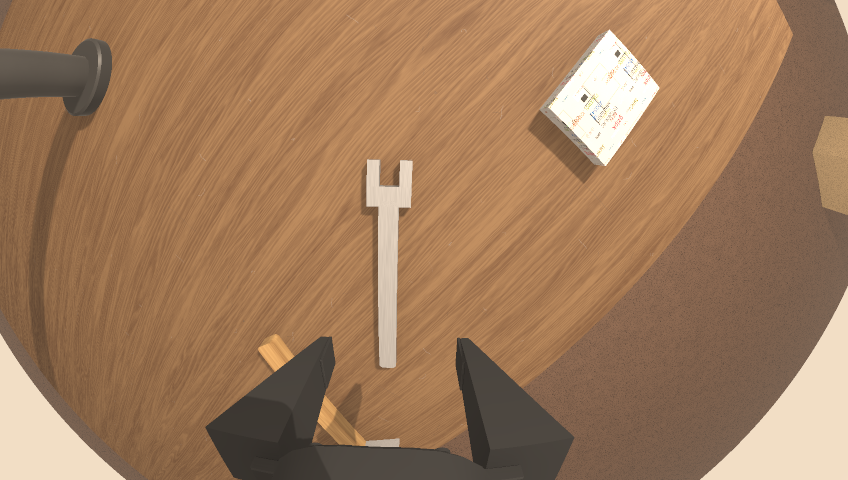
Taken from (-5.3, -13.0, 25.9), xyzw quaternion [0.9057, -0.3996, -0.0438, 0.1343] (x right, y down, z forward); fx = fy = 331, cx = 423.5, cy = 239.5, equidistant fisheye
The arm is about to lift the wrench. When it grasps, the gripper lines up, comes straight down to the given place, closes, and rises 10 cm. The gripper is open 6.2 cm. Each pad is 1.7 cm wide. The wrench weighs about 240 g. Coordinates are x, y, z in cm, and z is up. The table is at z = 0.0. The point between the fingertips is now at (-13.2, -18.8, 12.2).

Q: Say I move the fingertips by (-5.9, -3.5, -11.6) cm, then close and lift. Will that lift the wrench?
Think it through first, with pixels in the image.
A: Open fingertips: (355, 336) and (423, 337)
Their height above the table: 0.6 cm
Way in: clear.
The fingers overlap it by 0.3 cm from their tips.
Width at the pads: 1.5 cm
Once gripped, the pads press on it head-on.
Weight: about 240 g
Center of mass: (387, 264), 7.0 cm horizontally from the middle of where it's gripped
The pads can hold that.
Answer: Yes
